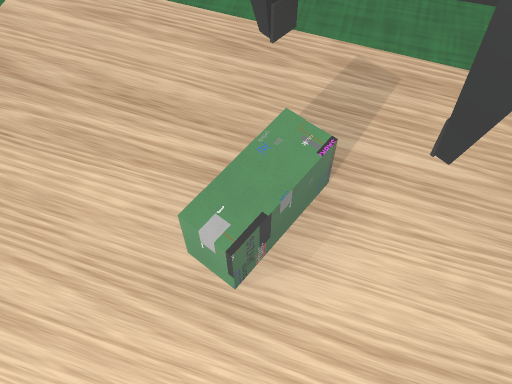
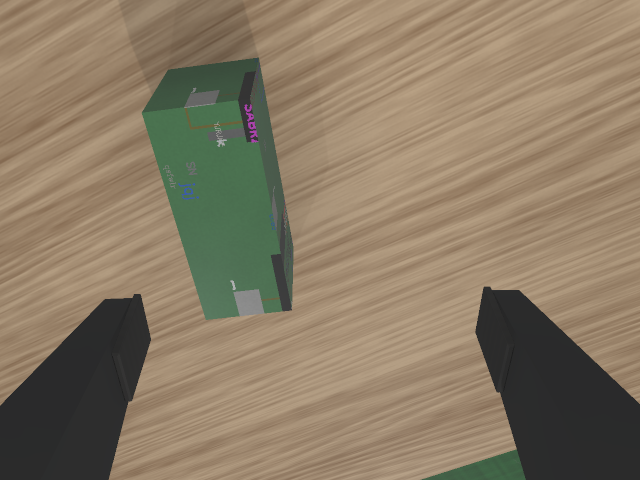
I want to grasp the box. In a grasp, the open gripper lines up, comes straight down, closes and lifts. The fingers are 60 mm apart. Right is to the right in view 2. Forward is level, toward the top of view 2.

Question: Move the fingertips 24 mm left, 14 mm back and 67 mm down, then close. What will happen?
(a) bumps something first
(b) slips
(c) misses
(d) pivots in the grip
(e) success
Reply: e

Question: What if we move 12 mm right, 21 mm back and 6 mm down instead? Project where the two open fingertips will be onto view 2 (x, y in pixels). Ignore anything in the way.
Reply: [227, 373] and [512, 367]

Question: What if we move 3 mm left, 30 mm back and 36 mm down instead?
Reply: [183, 313] and [415, 308]
